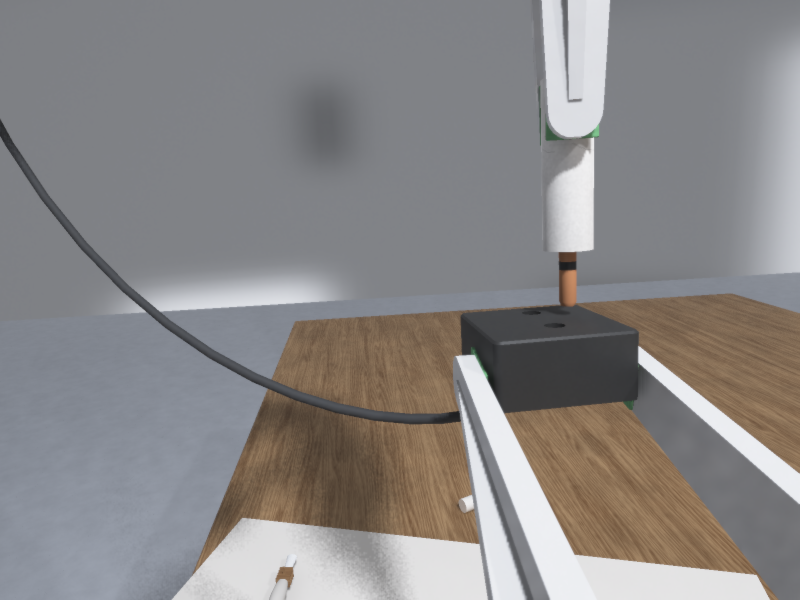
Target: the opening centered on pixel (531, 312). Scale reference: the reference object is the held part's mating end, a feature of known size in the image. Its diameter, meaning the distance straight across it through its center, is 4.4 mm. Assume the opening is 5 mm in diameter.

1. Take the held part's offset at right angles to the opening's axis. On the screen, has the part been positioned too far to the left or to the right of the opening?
It has been positioned too far to the right.

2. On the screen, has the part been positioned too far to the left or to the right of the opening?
It has been positioned too far to the right.

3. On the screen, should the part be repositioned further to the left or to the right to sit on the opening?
It should be repositioned further to the left.

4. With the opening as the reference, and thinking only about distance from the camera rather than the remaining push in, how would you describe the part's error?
Closer to the camera than the target

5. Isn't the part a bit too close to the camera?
Yes

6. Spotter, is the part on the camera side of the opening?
Yes
